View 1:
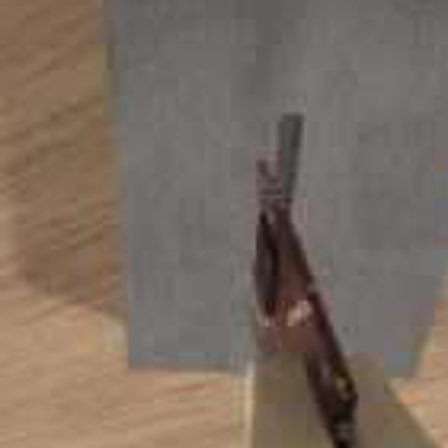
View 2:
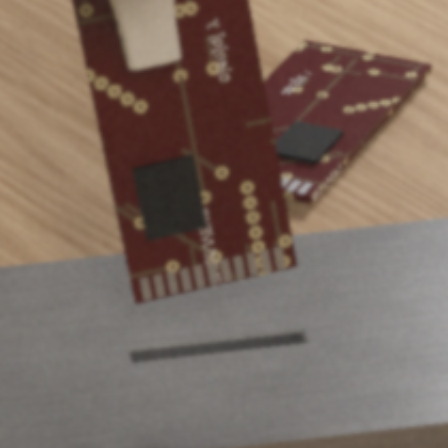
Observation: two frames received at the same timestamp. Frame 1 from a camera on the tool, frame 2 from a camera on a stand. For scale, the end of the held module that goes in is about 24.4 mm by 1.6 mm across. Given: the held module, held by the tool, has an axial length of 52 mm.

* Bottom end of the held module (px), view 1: [256, 235]
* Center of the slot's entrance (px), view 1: [283, 189]
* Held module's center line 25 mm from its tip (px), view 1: [285, 332]
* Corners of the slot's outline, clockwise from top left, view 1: [280, 116], [303, 116], [286, 253], [266, 253]
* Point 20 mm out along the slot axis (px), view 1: [290, 267]
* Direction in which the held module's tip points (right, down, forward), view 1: [-0.01, -0.61, 0.79]
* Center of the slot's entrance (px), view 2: [217, 345]
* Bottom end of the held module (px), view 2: [215, 284]
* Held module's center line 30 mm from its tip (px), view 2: [179, 97]
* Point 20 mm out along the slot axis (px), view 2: [214, 229]
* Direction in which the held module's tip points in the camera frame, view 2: [0.20, 0.86, 0.47]
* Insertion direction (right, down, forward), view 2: [0.04, 0.83, 0.55]
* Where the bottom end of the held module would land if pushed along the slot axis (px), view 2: [217, 362]
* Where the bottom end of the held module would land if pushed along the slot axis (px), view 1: [254, 184]
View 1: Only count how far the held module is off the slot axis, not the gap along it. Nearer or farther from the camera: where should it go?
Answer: farther
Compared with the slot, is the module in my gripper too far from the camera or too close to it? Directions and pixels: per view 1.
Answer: It's too close to the camera.
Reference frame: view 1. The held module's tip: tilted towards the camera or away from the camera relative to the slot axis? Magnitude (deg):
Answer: Away, 7°
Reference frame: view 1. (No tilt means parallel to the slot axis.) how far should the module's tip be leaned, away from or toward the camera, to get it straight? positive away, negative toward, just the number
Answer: -7°
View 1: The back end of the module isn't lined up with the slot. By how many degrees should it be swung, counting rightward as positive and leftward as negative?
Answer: -7°
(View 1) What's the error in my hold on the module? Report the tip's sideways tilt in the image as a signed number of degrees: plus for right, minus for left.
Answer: -7°
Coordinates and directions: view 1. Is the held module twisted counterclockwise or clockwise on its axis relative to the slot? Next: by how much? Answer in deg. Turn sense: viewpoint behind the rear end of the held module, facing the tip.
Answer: Clockwise, 1°
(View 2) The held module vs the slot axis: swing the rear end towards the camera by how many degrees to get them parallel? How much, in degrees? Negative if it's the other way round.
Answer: 5
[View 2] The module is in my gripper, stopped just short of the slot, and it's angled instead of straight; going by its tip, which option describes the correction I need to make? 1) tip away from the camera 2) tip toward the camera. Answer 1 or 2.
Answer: 1
